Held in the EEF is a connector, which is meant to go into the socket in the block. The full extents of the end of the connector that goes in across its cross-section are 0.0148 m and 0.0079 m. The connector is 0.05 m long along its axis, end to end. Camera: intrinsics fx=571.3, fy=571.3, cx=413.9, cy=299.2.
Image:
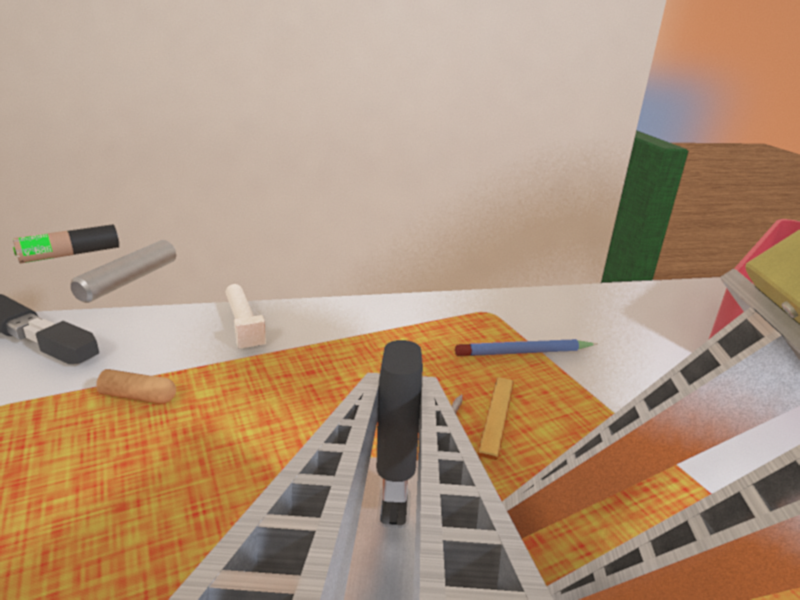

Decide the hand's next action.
It's lined up and straight, so guide it straight in.

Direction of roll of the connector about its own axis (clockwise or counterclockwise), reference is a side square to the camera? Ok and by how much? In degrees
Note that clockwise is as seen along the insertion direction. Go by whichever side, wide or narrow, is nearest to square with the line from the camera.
Clockwise, 2 degrees
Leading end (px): [395, 484]
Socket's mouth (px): [394, 505]
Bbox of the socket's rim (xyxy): [379, 487, 408, 525]
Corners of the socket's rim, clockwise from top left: [383, 487], [408, 489], [406, 525], [379, 523]
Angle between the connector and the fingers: 74 degrees
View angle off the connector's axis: 44 degrees
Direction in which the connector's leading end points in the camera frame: [-0.05, 0.88, 0.47]
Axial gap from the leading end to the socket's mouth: 9.6 mm
